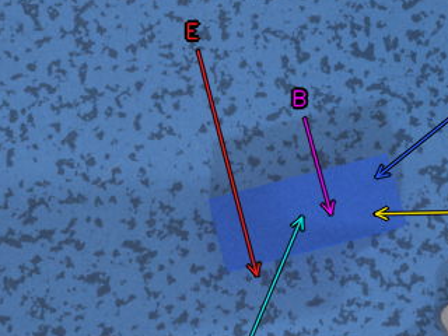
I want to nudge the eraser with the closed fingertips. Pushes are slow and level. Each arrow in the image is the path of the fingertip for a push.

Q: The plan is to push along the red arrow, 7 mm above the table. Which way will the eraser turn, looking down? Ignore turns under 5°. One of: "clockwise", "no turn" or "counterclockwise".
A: counterclockwise
